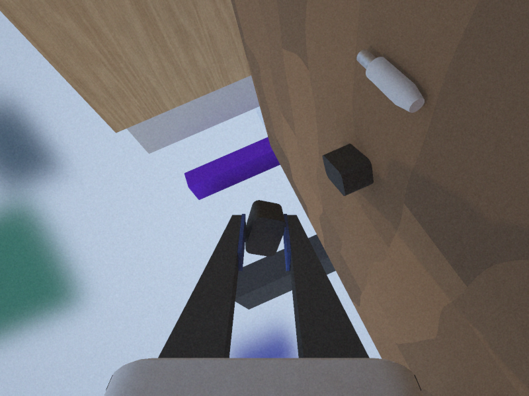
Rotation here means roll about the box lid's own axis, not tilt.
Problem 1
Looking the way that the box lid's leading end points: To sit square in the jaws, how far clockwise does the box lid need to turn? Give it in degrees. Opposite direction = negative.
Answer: -16

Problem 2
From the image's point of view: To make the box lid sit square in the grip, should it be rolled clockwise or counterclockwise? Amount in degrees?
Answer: 16 degrees counterclockwise

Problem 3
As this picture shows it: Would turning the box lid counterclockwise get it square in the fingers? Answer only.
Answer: yes
